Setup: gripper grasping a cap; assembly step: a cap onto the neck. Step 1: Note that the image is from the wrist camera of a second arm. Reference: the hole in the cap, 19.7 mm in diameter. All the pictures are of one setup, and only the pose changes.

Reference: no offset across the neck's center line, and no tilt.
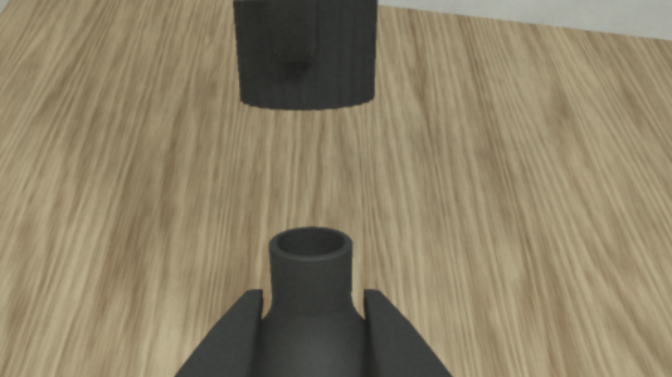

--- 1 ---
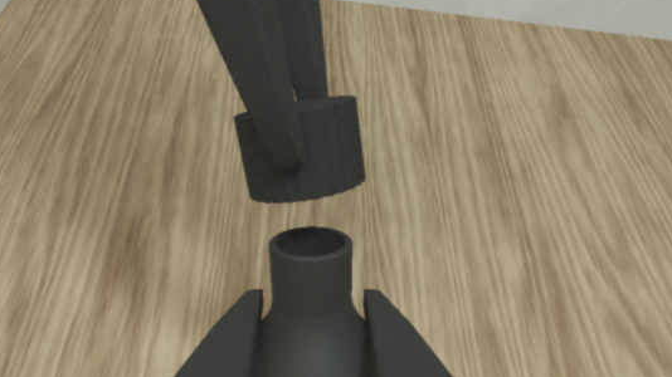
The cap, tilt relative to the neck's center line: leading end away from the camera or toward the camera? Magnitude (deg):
4.8 degrees toward
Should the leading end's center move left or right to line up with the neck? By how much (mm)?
0 mm
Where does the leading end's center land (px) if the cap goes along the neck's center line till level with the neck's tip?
(308,230)

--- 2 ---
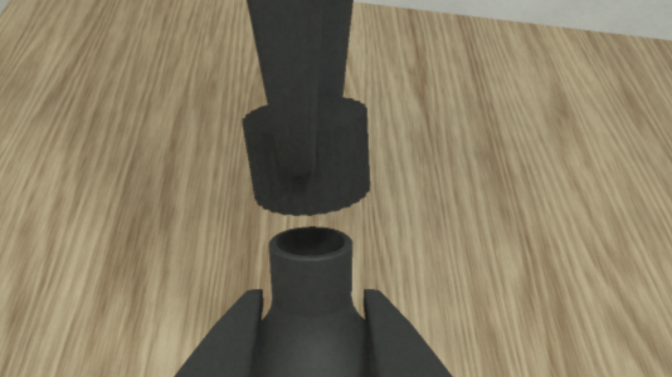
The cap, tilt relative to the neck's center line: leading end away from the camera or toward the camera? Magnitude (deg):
5.2 degrees away
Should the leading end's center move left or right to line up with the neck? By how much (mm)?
1 mm left
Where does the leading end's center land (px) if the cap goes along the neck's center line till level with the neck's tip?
(312,229)

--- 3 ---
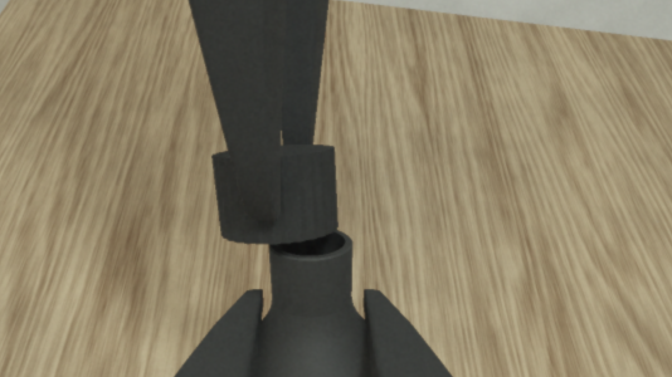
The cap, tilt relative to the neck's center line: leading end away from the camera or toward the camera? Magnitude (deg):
9.0 degrees toward
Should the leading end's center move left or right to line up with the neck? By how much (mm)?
7 mm right
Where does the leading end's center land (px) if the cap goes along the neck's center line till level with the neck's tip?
(280,238)

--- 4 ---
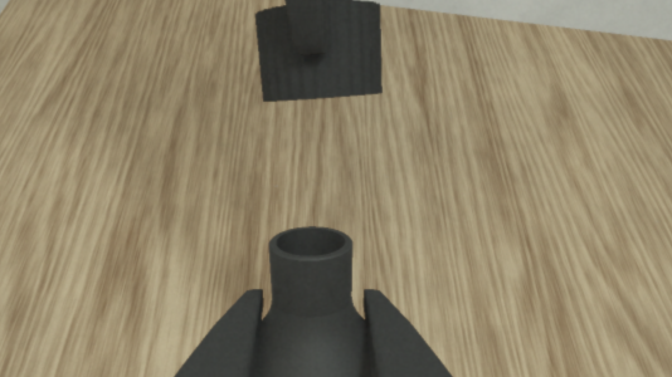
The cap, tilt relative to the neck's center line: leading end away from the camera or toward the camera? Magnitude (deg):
8.5 degrees toward
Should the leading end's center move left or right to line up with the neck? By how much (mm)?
3 mm left
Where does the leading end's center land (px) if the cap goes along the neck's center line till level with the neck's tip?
(323,218)

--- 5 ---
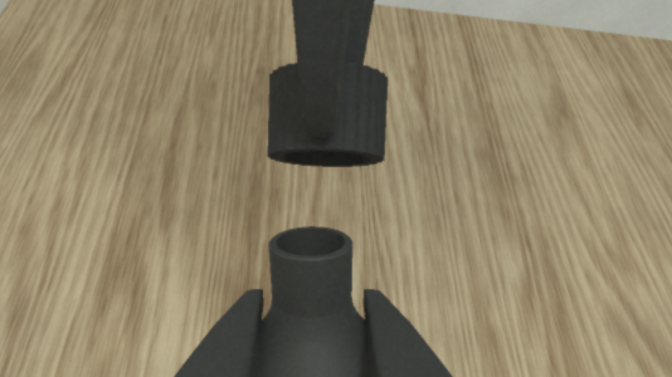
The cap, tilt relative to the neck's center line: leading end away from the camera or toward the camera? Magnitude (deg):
23.7 degrees toward
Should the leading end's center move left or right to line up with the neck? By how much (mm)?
4 mm left
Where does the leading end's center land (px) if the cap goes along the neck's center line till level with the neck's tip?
(326,224)

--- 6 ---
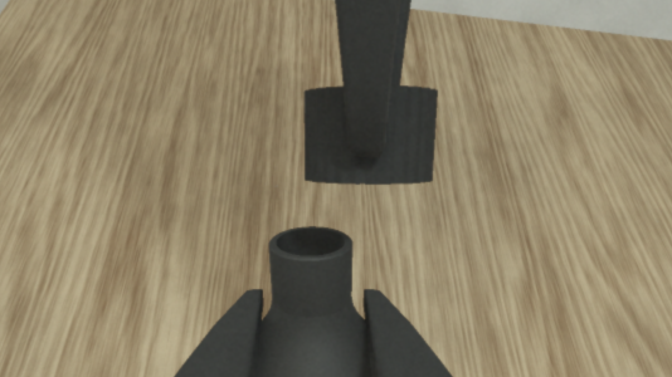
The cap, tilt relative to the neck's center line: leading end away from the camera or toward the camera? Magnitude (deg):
13.5 degrees toward
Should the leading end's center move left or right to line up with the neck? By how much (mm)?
12 mm left
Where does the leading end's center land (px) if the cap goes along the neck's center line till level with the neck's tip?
(365,244)

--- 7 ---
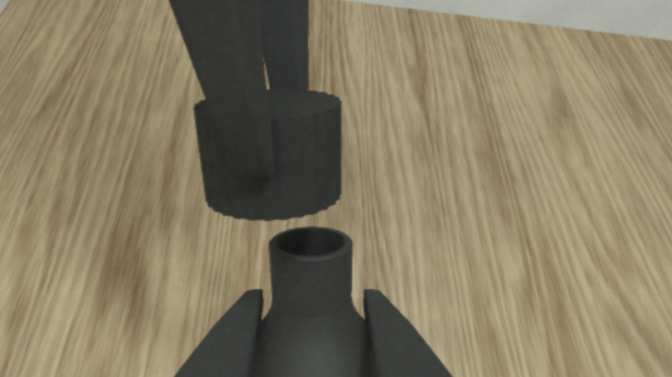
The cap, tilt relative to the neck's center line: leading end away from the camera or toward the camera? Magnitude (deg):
1.7 degrees away
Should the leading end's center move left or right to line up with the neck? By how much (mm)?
7 mm right
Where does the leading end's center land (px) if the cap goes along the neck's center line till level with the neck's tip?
(277,262)
